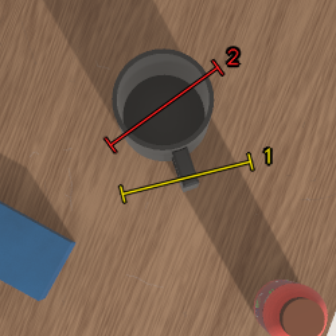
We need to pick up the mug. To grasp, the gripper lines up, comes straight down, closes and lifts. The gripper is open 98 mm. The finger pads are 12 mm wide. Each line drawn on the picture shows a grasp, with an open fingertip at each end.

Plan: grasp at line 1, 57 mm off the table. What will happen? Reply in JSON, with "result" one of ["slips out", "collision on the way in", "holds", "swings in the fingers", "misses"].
{"result": "holds"}
